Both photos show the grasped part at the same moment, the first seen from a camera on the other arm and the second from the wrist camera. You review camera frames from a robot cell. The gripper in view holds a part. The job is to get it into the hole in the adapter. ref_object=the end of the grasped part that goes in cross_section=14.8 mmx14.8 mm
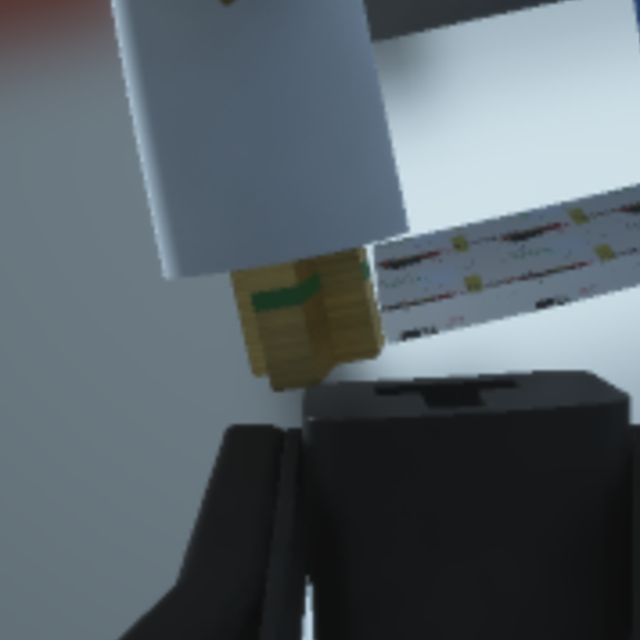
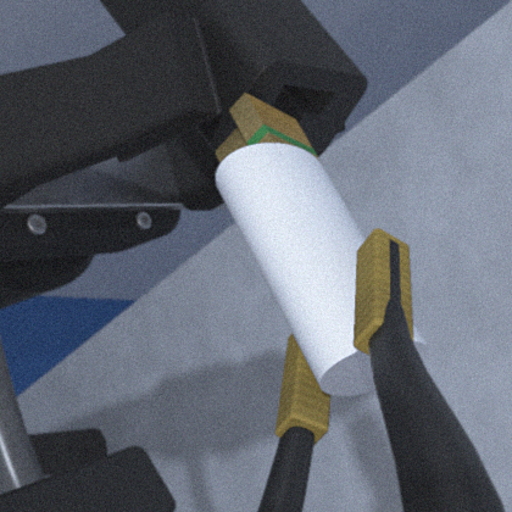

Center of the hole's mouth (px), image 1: (451, 394)
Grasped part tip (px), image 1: (310, 373)
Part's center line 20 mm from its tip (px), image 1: (272, 194)
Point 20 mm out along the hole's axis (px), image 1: (444, 214)
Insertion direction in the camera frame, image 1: [0.04, 0.99, -0.12]
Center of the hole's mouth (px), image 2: (292, 119)
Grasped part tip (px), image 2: (246, 130)
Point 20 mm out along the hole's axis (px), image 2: (345, 186)
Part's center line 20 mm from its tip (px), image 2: (288, 206)
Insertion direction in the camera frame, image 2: [-0.60, -0.78, 0.20]
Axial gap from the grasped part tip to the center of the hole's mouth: 3.2 mm
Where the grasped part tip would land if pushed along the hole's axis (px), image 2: (237, 118)
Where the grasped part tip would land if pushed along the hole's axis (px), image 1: (312, 402)

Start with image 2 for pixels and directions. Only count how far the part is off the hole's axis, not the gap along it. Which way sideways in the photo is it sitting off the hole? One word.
left

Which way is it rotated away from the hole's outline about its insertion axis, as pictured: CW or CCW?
CW

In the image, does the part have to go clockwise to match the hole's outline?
No.

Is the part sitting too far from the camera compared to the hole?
No

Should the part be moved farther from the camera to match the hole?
Yes

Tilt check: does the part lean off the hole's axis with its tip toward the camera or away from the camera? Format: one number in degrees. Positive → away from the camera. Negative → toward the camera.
7

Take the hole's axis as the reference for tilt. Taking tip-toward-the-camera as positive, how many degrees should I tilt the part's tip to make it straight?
7 degrees

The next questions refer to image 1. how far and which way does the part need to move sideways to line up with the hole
15.3 mm right

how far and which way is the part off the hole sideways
15.3 mm left
